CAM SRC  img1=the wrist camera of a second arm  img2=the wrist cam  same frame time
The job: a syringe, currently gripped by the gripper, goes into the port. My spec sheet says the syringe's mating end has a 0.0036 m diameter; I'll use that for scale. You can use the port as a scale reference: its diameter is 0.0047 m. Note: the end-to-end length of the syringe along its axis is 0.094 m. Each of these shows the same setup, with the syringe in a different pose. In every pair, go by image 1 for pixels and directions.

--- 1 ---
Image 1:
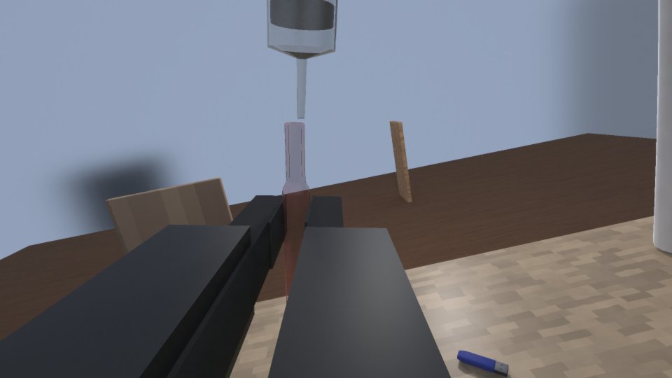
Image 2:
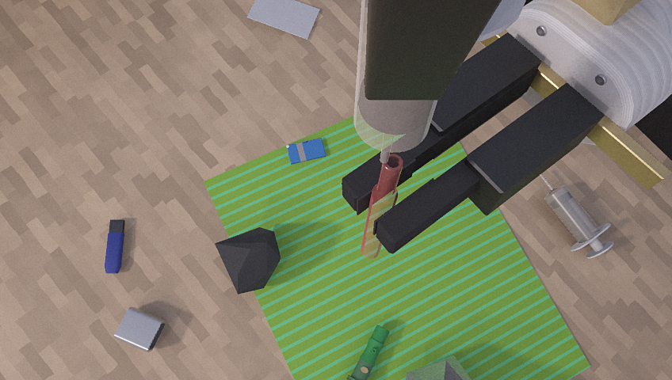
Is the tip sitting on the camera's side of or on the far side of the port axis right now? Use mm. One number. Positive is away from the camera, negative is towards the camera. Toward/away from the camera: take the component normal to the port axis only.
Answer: 2.6
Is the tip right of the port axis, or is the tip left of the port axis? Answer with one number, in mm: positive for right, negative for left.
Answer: 2.3
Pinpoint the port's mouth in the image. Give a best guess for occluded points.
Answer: [294, 123]

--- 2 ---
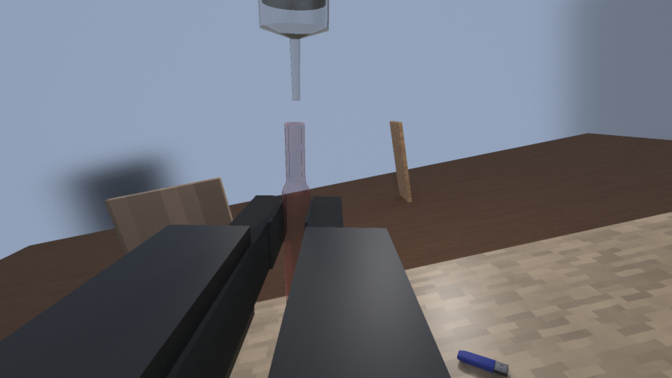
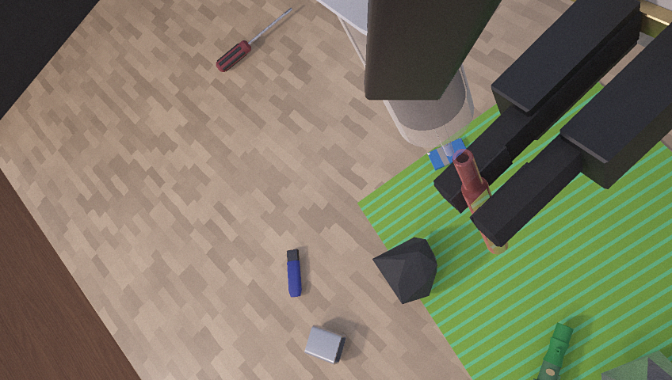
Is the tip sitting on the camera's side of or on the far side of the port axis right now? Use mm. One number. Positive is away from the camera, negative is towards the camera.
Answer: 3.4
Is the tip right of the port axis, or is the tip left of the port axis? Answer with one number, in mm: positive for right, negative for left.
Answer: 0.8
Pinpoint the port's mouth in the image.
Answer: [294, 123]
